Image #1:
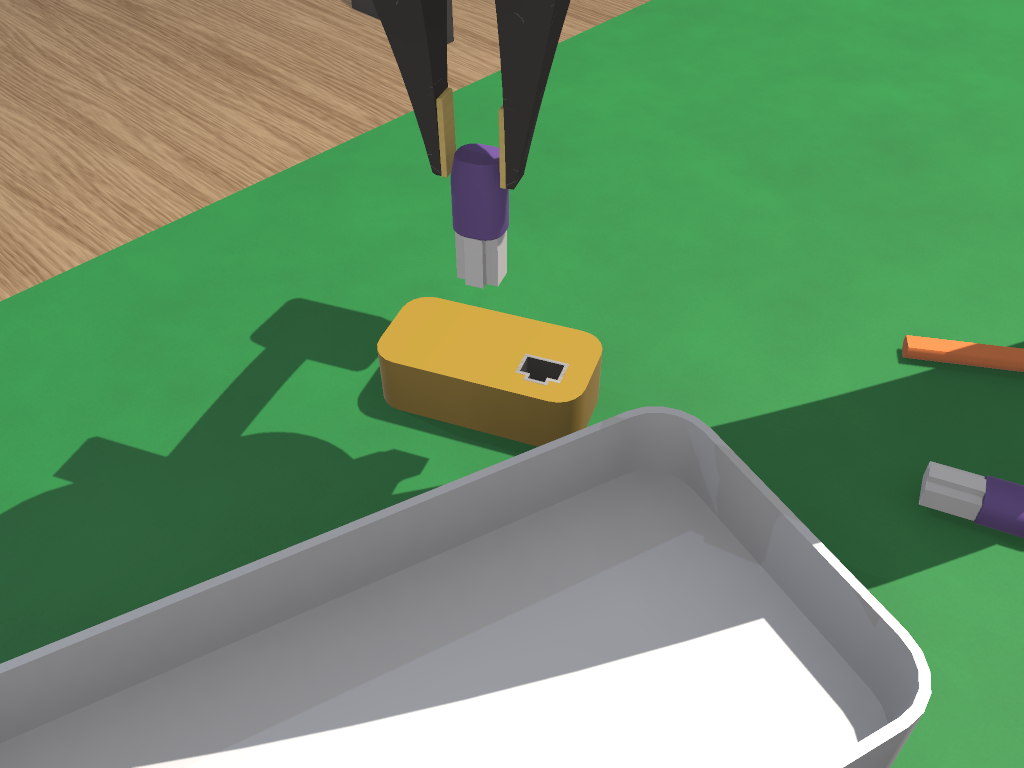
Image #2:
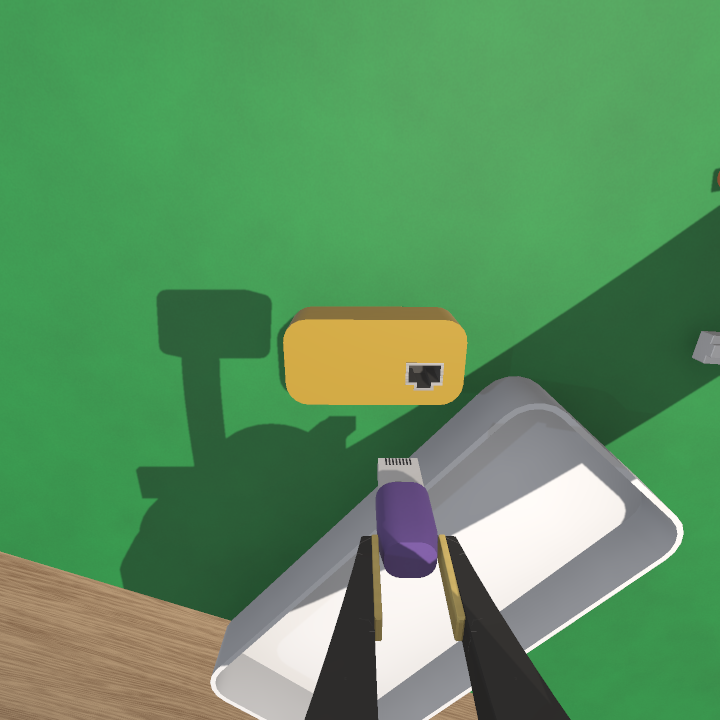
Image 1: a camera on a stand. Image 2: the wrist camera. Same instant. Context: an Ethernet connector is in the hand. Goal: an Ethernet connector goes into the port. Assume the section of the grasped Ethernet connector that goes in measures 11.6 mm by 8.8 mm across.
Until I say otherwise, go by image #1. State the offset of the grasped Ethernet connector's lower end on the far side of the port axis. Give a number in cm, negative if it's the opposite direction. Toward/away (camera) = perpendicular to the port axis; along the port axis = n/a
-0.78
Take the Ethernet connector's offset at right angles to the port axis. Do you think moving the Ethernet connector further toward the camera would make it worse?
Yes
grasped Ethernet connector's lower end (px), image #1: (482, 275)
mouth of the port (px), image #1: (542, 368)
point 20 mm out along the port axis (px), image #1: (543, 316)
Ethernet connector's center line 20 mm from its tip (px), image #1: (480, 210)
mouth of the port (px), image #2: (424, 374)
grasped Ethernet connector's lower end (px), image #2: (397, 467)
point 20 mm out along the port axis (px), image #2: (433, 397)
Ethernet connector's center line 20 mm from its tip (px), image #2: (403, 512)
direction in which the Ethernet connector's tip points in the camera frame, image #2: [0.00, -0.33, 0.94]
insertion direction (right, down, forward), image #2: [0.00, -0.35, 0.94]
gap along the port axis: 4.04 cm
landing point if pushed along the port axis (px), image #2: (388, 405)
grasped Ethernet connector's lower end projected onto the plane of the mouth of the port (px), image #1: (485, 386)
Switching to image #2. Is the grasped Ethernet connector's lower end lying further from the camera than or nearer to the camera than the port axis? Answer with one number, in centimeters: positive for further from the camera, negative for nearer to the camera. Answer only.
0.94
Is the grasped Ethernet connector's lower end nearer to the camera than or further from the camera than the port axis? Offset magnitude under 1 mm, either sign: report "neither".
further
